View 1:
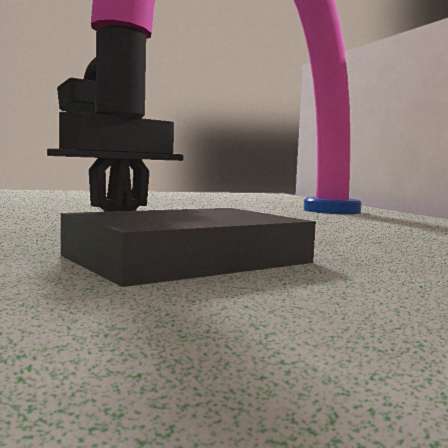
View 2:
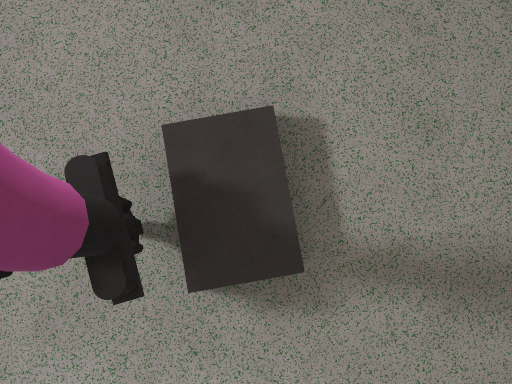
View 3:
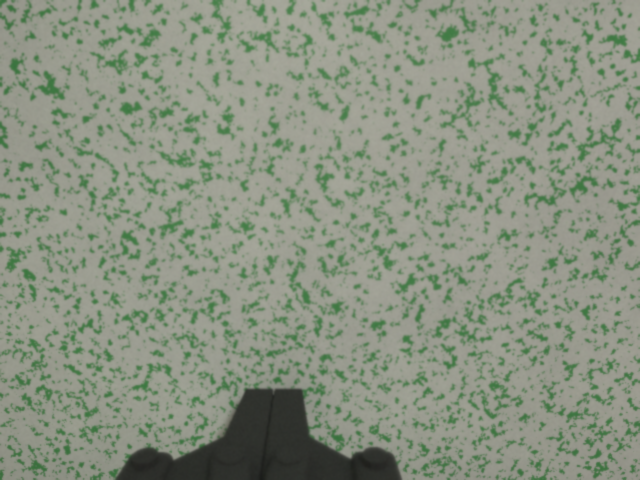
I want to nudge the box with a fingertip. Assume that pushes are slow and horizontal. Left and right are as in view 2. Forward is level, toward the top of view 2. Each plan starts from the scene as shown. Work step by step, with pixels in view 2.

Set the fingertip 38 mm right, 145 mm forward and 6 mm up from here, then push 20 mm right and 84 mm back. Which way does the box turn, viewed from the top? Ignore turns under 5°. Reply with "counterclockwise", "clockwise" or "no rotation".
Center of mass: (232, 198)
Path: (177, 79) to (196, 164)
Looking along the push, its line passes 26 mm right of the center of mass.
Pushing on the right turns it counterclockwise.
Answer: counterclockwise

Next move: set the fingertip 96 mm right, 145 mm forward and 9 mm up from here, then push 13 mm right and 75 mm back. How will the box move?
Center of mass: (232, 198)
Path: (236, 78) to (250, 154)
Looking along the push, its line passes 24 mm left of the center of mass.
Pushing on the left turns it clockwise.
Answer: It slides, and turns clockwise by about 10° (seen from above).

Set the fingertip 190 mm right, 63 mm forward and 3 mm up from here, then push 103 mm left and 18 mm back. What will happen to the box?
Center of mass: (232, 198)
Path: (333, 163) to (226, 182)
Looking along the push, its line passes 18 mm right of the center of mass.
Pushing on the right turns it counterclockwise.
Answer: It slides, and turns counterclockwise by about 15° (seen from above).

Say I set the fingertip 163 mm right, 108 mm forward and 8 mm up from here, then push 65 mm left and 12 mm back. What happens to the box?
Center of mass: (232, 198)
Path: (306, 115) to (238, 127)
Looking along the push, its line passes 67 mm right of the center of mass.
Pushing on the right turns it counterclockwise.
Answer: It slides, and turns counterclockwise by about 20° (seen from above).

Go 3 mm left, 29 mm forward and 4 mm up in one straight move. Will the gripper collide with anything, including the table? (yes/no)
Path of the gripper's tip: (136, 228) to (132, 197)
Height above the table: 5 mm to 8 mm
Nothing is in the way.
Answer: no

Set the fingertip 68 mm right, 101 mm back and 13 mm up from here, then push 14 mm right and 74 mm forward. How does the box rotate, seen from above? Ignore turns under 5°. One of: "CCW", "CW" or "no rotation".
Center of mass: (232, 198)
Path: (203, 340) to (220, 257)
Looking along the push, its line passes 1 mm left of the center of mass.
That leaves almost no lever to turn it.
Answer: no rotation
